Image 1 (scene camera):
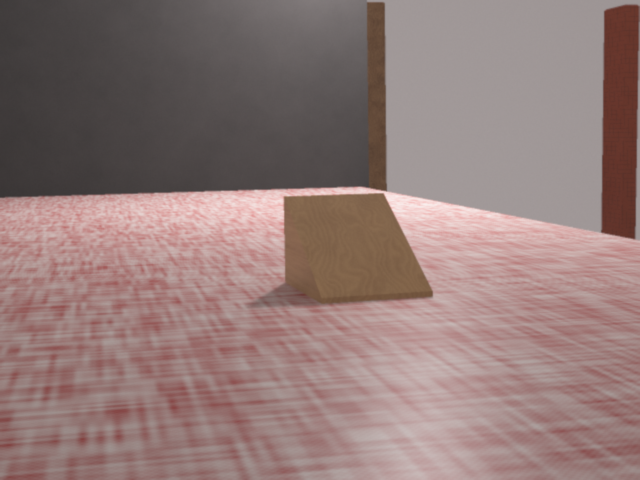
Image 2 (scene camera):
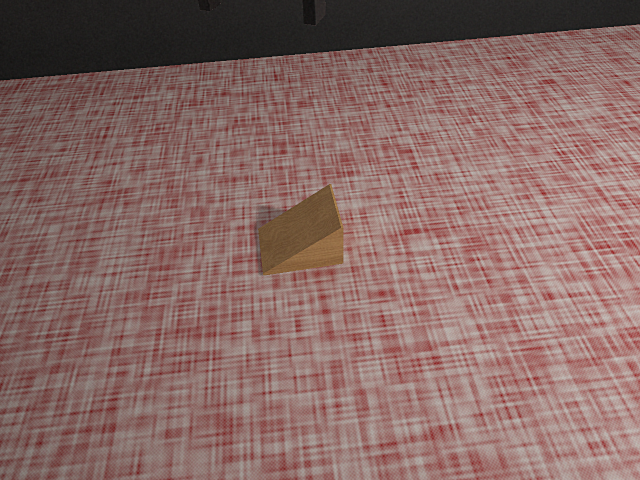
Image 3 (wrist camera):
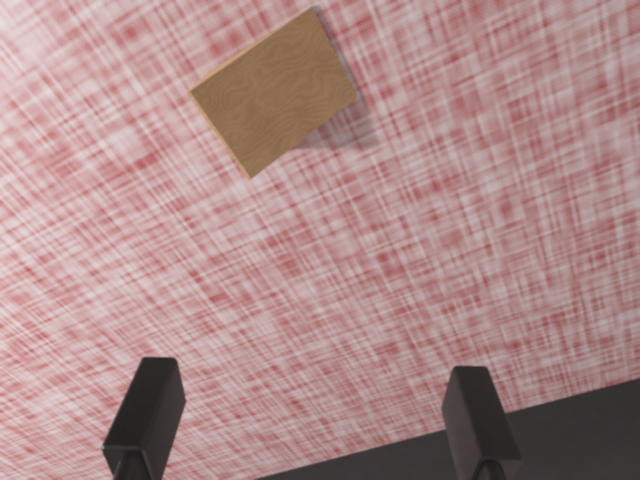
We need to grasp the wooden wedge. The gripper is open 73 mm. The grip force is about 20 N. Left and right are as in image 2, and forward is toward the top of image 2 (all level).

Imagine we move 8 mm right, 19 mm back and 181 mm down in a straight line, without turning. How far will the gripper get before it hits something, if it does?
About 166 mm
